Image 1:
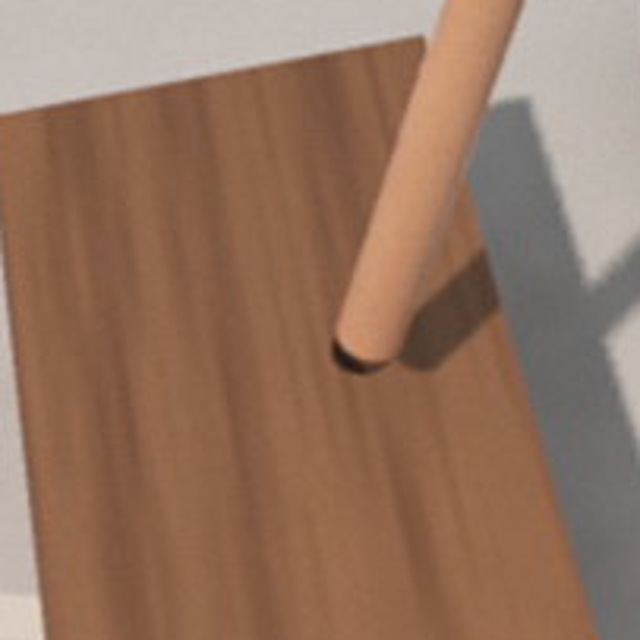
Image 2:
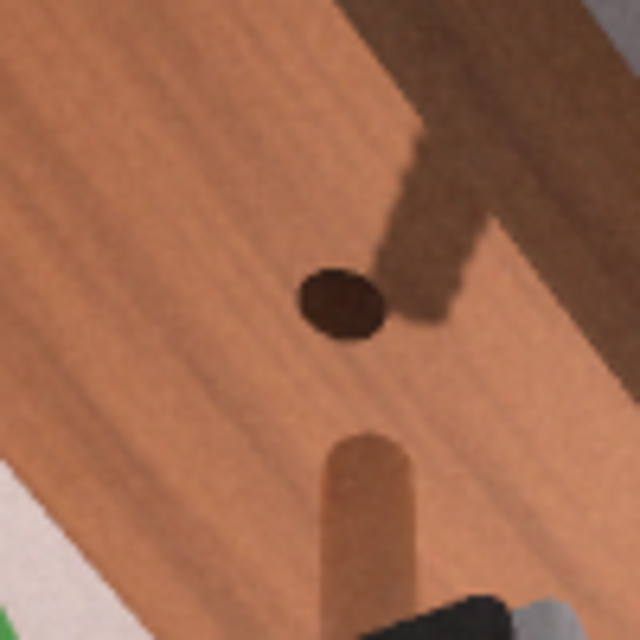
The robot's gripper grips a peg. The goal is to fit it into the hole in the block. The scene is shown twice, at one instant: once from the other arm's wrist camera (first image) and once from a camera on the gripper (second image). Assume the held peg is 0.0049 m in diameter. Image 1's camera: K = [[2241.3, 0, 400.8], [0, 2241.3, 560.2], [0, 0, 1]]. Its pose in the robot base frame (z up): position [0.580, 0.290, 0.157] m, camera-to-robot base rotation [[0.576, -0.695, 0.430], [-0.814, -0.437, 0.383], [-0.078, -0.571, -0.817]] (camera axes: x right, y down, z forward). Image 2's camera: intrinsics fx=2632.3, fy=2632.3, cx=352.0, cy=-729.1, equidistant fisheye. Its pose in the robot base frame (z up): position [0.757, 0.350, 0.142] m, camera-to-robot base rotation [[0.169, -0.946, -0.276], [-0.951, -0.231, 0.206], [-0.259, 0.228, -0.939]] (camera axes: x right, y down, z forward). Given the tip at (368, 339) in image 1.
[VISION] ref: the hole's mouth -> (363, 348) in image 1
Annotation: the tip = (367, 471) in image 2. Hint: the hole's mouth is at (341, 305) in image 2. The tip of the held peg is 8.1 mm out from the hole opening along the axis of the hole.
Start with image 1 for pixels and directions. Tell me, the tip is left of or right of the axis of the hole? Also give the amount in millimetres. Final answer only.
Right, 0.4 mm
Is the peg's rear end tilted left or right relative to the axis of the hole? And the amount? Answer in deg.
Right, 20 degrees
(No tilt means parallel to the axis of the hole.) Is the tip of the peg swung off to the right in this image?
No.
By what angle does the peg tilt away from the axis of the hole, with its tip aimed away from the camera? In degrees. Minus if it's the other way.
-4
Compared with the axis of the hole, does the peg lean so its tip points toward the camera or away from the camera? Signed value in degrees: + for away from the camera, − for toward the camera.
-4
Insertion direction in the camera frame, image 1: [0.08, 0.57, 0.82]
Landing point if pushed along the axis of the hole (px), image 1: (378, 409)
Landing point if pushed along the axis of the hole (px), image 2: (404, 384)
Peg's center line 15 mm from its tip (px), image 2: (369, 602)
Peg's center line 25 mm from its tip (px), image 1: (462, 64)
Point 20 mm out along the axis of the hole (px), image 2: (235, 528)
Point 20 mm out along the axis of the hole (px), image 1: (337, 163)
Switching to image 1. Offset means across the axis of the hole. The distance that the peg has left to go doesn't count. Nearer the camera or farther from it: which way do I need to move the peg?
Farther from it.
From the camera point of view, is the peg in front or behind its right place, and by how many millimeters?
In front, 6.1 mm
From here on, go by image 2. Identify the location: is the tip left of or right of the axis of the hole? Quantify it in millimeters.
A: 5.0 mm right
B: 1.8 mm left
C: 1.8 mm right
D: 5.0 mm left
A
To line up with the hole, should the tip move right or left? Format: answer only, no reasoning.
Left
